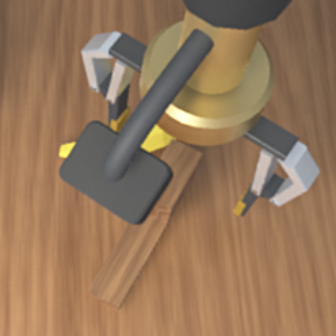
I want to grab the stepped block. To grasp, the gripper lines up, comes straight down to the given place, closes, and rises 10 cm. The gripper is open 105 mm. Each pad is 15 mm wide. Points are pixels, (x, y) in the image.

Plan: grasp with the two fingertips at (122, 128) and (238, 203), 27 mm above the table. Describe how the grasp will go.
It's held firmly, and lifts cleanly.
